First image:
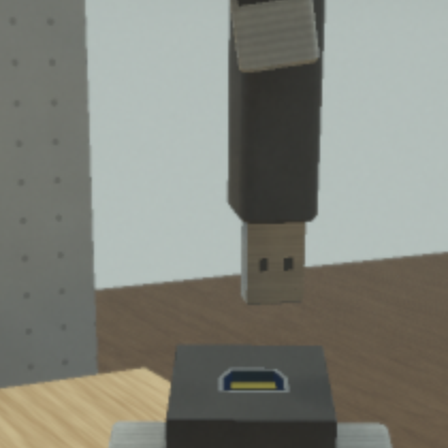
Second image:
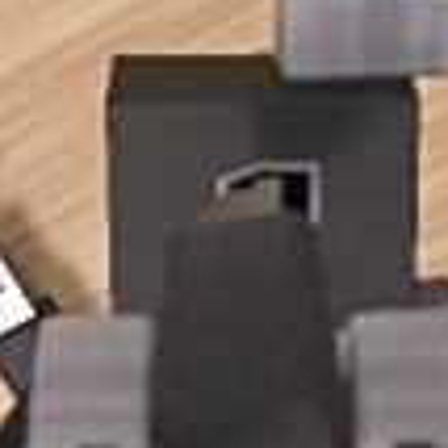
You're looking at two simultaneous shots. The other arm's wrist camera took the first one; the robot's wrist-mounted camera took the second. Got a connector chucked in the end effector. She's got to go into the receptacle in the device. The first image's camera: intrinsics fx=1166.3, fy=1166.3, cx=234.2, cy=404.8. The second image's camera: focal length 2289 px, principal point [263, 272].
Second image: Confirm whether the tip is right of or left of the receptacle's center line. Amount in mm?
left, 2 mm
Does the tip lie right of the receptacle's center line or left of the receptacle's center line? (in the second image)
left
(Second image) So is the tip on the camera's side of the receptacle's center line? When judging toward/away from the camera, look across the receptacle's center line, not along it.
yes
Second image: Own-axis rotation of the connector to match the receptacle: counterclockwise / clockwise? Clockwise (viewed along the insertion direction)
clockwise
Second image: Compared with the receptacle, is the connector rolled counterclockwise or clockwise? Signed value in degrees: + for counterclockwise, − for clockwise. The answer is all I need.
11
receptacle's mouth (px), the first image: [253, 380]
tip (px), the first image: [269, 296]
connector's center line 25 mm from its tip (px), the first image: [273, 116]
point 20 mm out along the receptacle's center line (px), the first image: [255, 244]
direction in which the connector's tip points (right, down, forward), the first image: [-0.01, 0.92, 0.39]
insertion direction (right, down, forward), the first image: [-0.01, 0.92, 0.39]
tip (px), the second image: [245, 232]
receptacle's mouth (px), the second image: [268, 214]
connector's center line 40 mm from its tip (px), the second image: [252, 405]
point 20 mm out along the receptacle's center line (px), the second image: [273, 285]
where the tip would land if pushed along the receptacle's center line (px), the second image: [243, 193]
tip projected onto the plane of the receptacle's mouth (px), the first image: [267, 374]
